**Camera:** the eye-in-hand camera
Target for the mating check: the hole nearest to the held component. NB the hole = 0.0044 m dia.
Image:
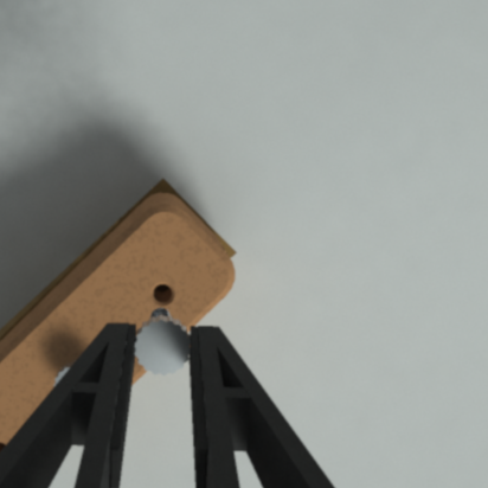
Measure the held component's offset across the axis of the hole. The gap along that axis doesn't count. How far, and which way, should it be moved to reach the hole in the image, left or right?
0.7 mm right
